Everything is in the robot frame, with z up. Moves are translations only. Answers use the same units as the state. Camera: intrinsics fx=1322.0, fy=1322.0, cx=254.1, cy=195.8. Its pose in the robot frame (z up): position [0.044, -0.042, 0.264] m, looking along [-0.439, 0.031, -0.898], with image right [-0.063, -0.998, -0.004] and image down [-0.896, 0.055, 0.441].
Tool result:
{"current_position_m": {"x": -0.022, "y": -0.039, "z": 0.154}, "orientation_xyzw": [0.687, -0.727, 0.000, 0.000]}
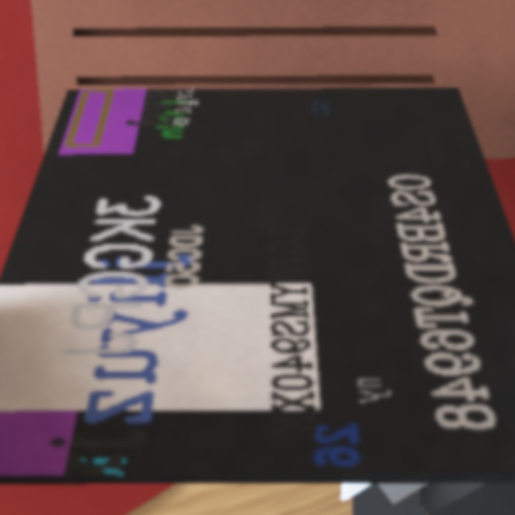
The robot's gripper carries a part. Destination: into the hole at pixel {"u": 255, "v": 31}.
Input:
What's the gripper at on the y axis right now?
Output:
-0.039 m
